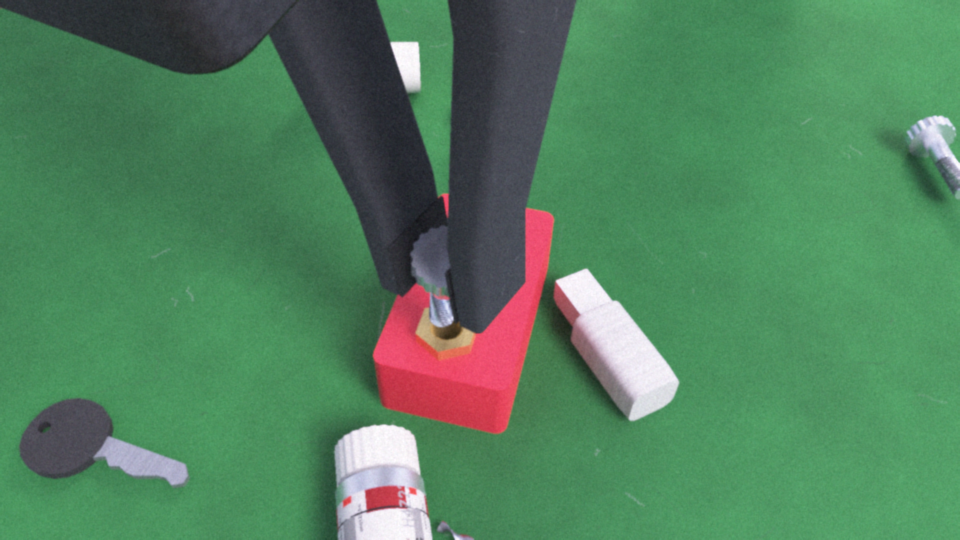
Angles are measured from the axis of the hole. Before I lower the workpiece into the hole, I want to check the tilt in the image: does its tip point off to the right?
No
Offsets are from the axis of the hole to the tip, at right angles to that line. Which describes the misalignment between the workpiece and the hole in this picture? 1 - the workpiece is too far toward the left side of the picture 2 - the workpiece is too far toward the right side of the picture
1
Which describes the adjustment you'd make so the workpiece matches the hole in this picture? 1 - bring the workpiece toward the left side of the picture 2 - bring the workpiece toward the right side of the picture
2
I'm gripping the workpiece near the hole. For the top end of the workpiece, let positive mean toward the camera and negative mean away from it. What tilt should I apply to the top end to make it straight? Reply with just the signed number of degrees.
-13
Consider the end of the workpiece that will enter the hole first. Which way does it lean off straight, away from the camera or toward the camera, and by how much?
Away from the camera, 13°
